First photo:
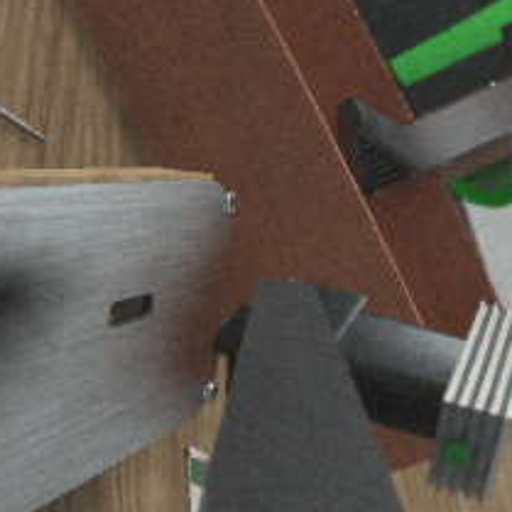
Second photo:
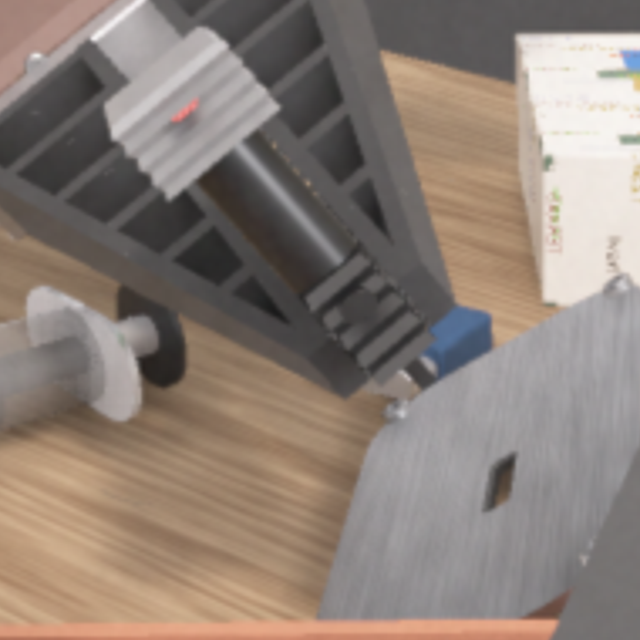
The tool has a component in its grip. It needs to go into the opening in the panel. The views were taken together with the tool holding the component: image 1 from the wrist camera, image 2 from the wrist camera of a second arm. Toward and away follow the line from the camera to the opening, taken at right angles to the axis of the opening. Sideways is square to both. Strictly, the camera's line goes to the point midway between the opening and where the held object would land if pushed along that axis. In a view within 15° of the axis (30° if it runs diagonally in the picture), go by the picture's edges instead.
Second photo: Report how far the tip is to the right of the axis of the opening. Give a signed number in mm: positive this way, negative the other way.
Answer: 0.2

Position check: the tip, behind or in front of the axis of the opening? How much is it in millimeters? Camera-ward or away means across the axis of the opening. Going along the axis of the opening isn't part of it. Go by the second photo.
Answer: In front, 0.4 mm

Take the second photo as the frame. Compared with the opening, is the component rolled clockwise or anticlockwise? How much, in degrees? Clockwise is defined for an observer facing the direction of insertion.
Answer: Anticlockwise, 20.5°

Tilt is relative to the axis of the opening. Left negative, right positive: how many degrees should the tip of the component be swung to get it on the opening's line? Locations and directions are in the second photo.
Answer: -4.3°

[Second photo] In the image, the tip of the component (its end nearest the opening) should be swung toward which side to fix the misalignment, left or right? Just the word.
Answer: left
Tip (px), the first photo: [227, 327]
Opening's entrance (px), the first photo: [131, 309]
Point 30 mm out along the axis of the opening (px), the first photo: [266, 337]
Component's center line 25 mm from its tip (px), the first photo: [349, 360]
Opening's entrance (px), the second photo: [500, 481]
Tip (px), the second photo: [421, 374]
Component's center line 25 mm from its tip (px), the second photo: [311, 250]
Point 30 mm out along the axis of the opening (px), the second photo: [387, 332]
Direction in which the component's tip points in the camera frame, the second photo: [0.56, 0.69, 0.45]
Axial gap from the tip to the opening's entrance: 21.7 mm
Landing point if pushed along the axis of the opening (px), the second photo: [501, 481]
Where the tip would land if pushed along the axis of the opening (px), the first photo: [132, 308]
